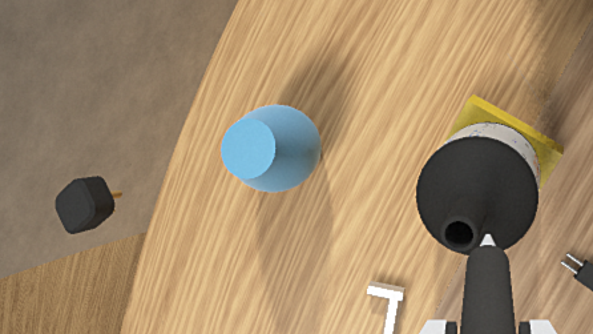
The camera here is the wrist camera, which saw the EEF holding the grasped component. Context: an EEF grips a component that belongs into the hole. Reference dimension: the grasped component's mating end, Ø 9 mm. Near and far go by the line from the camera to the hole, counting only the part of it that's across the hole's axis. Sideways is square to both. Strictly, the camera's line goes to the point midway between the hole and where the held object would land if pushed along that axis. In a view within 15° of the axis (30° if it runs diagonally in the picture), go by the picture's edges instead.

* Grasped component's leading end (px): (487, 236)
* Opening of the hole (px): (458, 234)
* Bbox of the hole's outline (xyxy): [444, 221, 473, 248]
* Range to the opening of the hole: 19.4 cm
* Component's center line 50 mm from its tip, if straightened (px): (468, 298)
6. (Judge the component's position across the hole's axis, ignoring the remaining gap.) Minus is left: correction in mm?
-9 mm
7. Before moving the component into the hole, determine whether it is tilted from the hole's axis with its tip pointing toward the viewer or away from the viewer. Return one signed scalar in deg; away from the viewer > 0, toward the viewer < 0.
3
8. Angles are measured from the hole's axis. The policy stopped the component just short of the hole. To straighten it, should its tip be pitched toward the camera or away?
Its tip should be pitched toward the camera.
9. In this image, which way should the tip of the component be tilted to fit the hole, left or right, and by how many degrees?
Right, 5 degrees
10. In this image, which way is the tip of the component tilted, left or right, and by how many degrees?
Left, 5 degrees
